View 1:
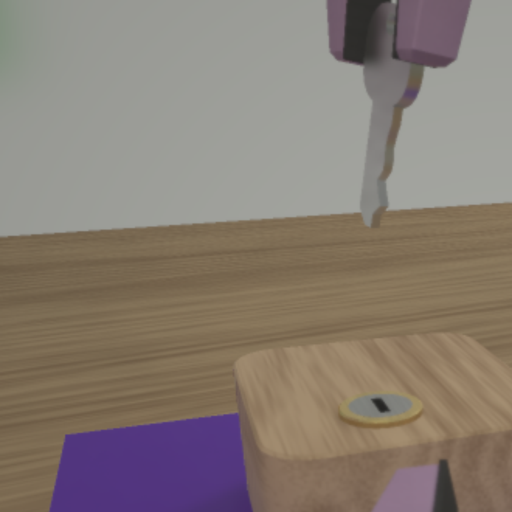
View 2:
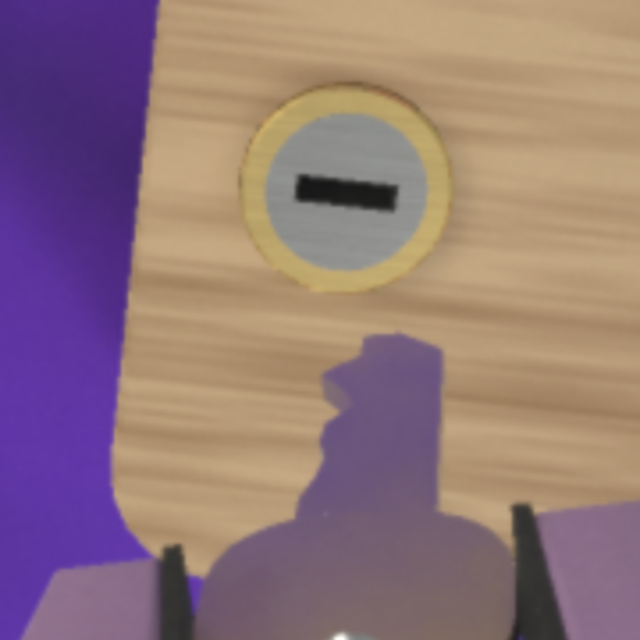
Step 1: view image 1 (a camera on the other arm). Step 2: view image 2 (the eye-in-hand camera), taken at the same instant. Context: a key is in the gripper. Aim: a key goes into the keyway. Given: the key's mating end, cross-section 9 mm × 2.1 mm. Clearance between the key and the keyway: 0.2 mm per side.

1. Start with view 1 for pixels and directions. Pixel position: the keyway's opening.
(380, 405)

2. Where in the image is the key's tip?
(372, 226)

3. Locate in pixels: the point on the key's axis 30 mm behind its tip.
(391, 79)

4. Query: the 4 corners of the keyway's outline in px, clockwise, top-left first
(370, 399), (380, 397), (391, 411), (380, 413)

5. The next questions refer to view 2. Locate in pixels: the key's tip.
(383, 347)

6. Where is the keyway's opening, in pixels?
(346, 193)

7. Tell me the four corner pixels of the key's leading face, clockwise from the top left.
(363, 335), (400, 332), (403, 358), (367, 361)

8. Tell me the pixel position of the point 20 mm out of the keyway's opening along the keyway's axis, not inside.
(358, 257)

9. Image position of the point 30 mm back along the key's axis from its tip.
(361, 578)

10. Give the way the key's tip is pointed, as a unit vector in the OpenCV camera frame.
[0.13, -0.52, 0.85]

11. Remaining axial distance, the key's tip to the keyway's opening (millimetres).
41.6 mm

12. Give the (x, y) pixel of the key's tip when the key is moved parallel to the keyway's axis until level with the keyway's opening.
(352, 196)

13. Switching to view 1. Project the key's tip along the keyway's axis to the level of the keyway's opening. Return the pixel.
(380, 404)

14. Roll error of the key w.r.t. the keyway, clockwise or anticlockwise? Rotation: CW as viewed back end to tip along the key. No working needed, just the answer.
anticlockwise

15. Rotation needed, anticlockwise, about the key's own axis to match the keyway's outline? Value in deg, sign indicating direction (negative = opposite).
-14

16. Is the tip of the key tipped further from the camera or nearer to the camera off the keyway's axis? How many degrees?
further, 3°

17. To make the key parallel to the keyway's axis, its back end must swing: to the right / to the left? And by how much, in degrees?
left, 10°

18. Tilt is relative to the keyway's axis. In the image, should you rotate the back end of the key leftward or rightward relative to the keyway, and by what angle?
Leftward, 10°

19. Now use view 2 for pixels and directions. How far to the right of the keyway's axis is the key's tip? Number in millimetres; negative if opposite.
+0.5

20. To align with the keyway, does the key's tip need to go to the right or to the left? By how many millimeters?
left, 0.5 mm
